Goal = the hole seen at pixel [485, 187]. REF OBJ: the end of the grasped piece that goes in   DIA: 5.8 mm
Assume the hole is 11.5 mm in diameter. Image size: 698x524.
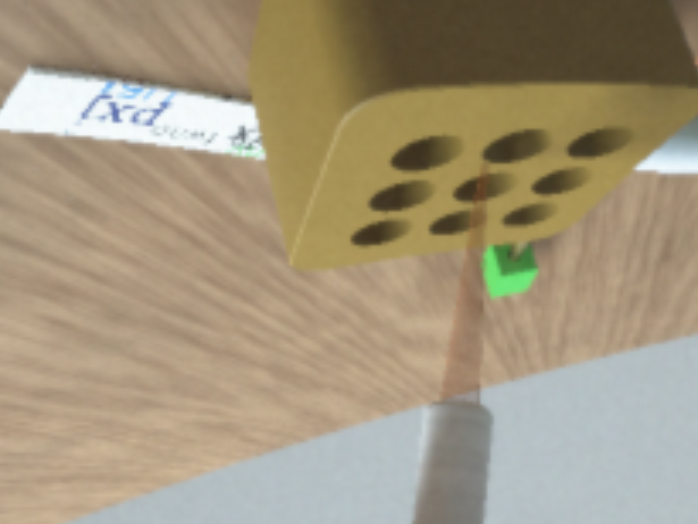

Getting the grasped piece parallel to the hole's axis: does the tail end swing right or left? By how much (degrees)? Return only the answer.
Right, 19°
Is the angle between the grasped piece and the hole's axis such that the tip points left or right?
Right
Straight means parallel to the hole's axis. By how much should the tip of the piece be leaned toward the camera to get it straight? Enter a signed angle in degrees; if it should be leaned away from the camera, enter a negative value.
8°
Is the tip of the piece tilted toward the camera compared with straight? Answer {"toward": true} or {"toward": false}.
{"toward": false}
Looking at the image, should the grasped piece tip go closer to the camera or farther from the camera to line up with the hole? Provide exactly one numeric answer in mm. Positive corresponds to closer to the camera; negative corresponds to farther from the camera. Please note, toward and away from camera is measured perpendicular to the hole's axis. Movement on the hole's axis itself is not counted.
-10.8
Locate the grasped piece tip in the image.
(484, 164)
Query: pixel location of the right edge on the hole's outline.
(518, 178)
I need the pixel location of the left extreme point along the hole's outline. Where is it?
(453, 196)
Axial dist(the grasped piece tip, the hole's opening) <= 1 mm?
Yes
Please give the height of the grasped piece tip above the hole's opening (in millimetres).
0.4 mm
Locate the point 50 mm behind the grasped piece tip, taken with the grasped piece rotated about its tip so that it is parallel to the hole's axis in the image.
(570, 464)
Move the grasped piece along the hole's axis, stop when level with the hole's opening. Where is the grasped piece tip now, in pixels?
(484, 162)
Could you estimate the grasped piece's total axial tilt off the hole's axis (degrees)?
21°
